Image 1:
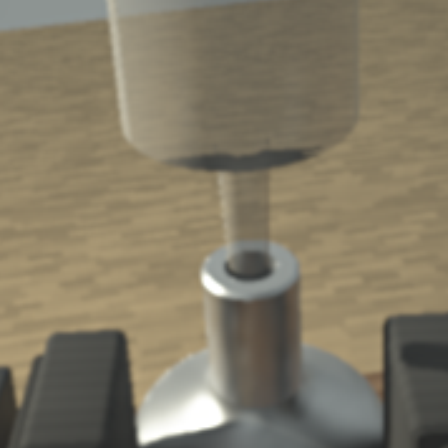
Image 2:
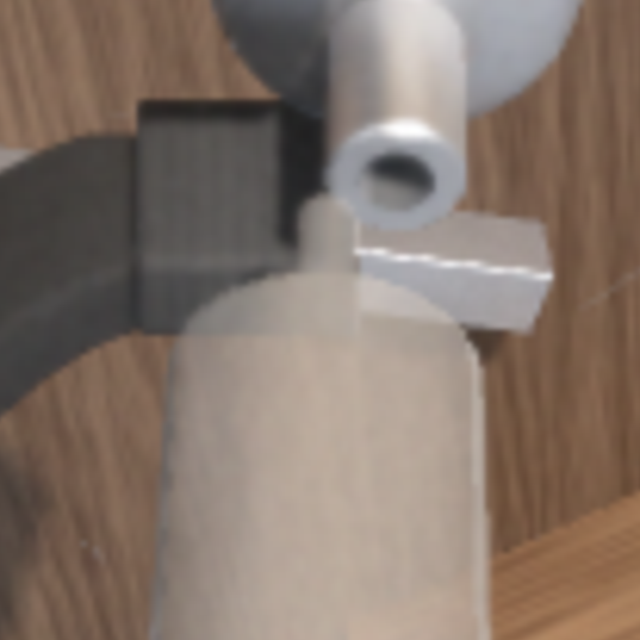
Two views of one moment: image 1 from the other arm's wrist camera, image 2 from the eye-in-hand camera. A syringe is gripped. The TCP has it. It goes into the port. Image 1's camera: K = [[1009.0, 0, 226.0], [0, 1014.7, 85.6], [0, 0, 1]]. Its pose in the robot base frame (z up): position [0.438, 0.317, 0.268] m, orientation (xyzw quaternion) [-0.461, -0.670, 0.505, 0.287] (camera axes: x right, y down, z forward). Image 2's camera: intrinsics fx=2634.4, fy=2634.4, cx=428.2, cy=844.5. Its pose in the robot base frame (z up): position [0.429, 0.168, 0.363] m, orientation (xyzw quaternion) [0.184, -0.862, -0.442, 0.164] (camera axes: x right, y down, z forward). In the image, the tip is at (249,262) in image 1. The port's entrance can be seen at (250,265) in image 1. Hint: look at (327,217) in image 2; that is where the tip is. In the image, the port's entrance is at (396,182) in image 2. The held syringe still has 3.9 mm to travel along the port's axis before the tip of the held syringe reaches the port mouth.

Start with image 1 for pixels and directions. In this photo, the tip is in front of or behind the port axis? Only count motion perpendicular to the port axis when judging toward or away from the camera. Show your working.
Image 1: tip at (249,262), port at (250,265)
Image 2: tip at (327,217), port at (396,182)
Let g be the gap along the axis, d the offset away from image 1's camera, and s the offset to the right in image 1
s ≈ -0.1 mm
In image 1 it looks 0.3 mm out along the axis: 0.82 g + 0.58 d = 0.3
In image 2 it looks -5.0 mm across the axis (right is positive): 1.0 d - 0.05 s = -5.0
Solving: g = 3.9 mm, d = -5.0 mm
=> in front
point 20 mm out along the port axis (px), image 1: (240,91)
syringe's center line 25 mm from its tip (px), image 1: (235,23)
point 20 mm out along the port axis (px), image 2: (397,387)
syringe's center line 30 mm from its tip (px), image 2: (321,542)
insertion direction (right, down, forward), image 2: [-0.01, -0.84, 0.55]
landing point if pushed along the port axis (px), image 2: (328,178)
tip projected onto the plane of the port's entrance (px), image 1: (251,295)
